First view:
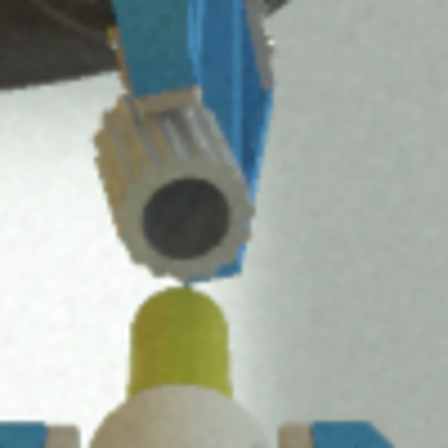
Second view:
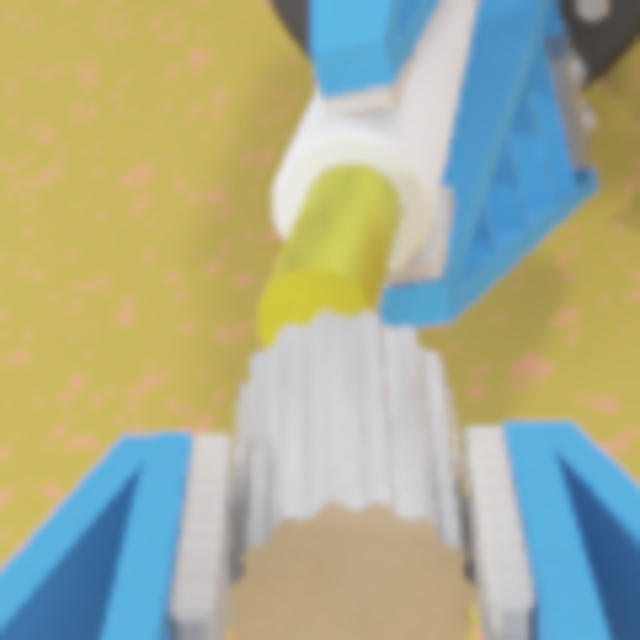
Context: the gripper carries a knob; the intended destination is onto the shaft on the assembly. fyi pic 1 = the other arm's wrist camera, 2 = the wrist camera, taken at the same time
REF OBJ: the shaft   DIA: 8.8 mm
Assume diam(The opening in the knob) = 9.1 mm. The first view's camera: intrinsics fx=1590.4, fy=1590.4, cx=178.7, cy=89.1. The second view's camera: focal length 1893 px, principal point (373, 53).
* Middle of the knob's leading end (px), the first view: (186, 219)
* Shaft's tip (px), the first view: (179, 331)
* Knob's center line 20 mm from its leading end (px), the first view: (155, 142)
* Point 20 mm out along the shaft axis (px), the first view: (179, 251)
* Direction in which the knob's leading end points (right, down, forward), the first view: [0.17, 0.35, -0.92]
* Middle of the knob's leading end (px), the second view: (345, 402)
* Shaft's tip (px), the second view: (315, 322)
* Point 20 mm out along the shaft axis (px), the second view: (274, 445)
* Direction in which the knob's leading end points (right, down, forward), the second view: [-0.03, -0.40, 0.92]
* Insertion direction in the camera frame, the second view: [0.10, -0.26, 0.96]
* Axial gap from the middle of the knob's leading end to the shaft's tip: 17.0 mm
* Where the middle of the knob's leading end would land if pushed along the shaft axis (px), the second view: (371, 303)
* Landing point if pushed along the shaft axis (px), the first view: (187, 283)
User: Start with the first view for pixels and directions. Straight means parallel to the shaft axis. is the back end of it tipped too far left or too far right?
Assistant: left
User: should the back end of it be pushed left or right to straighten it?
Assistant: right
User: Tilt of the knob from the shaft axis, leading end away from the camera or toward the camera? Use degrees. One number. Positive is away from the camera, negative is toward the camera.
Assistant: 6
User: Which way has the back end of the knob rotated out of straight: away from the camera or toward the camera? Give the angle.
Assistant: Toward the camera, 6°
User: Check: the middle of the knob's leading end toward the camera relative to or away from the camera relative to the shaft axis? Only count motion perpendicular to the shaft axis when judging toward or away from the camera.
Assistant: Toward
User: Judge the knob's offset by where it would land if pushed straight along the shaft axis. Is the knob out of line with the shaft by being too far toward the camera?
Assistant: Yes
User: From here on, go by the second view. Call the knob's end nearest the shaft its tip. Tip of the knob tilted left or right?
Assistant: Left
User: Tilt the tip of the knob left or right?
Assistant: Right
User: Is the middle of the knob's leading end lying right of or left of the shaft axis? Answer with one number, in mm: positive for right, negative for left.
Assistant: 3.7
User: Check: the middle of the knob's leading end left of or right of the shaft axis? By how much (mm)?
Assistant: Right, 3.7 mm
